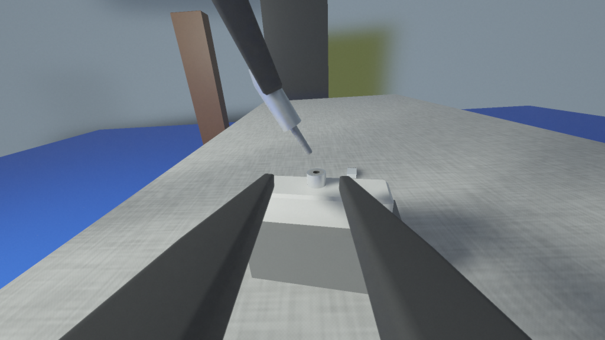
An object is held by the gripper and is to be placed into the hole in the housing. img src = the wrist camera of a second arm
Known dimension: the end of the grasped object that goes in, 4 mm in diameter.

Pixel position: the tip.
(309, 153)

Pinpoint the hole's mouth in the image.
(316, 172)

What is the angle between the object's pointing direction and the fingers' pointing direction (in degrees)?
8

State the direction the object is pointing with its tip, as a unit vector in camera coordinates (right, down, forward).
[0.51, 0.78, 0.36]

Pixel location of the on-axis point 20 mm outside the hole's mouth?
(315, 144)

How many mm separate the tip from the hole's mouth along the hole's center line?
21.6 mm

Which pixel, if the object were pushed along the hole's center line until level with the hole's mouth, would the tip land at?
(311, 188)

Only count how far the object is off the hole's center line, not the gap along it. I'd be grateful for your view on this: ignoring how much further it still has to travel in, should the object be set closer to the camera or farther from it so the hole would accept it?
farther

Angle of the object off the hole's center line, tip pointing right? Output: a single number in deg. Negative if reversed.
28

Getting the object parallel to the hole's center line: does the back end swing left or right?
right

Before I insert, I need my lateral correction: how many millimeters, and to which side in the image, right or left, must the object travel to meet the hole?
3.6 mm, right

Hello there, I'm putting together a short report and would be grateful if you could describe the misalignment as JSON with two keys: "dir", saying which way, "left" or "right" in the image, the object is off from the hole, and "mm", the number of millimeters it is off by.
{"dir": "left", "mm": 3.6}
